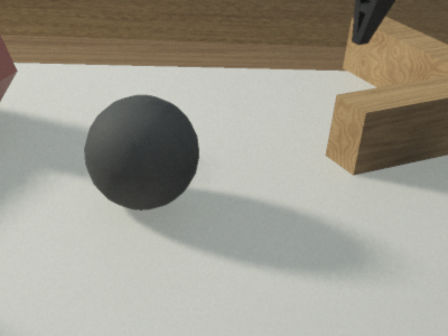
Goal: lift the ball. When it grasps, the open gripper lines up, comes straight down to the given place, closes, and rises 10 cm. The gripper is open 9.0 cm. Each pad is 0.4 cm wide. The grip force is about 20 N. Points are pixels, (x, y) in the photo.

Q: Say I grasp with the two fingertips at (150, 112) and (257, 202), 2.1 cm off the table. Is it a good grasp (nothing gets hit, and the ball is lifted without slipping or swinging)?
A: No.
